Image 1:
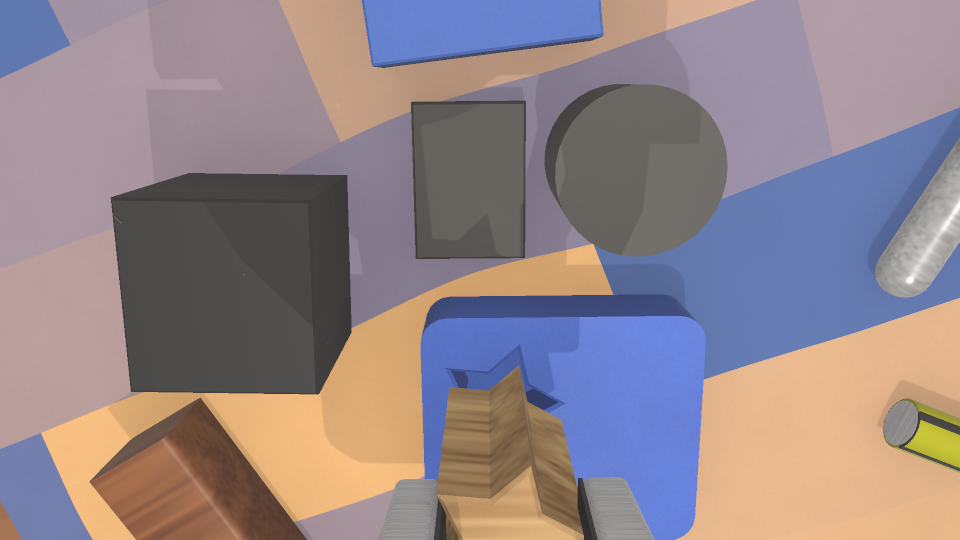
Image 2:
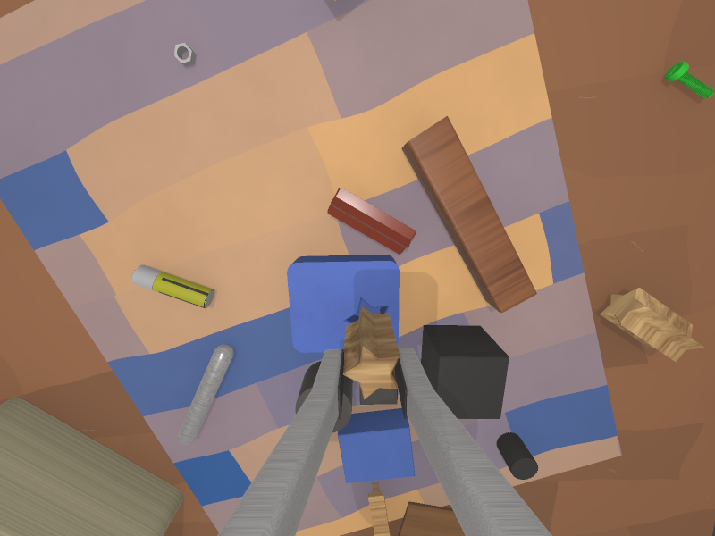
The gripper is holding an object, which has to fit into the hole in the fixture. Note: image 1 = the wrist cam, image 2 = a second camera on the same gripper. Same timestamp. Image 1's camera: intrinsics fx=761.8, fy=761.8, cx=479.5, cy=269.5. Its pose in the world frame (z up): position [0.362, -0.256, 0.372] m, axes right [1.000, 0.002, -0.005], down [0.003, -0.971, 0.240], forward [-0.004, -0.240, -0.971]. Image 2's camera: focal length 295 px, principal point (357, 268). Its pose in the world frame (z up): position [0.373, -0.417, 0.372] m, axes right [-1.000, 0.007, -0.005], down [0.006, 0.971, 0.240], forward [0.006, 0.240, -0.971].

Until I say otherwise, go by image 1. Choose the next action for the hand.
It's lined up and straight, so guide it straight in.
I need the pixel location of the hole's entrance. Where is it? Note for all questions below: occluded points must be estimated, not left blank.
(499, 404)
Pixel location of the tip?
(499, 419)
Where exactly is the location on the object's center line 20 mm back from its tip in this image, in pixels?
(501, 457)
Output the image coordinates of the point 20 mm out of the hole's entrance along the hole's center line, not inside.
(501, 439)
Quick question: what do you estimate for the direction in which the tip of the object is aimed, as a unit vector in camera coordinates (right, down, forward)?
[0.01, -0.23, 0.97]
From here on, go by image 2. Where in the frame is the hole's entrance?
(368, 320)
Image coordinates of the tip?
(369, 325)
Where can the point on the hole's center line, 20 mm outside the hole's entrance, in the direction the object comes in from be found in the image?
(370, 333)
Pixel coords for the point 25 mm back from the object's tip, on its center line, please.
(371, 345)
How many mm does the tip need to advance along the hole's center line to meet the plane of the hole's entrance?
9 mm
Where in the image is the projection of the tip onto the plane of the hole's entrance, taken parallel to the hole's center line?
(369, 319)
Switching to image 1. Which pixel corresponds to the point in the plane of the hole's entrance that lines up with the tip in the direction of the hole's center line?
(499, 404)
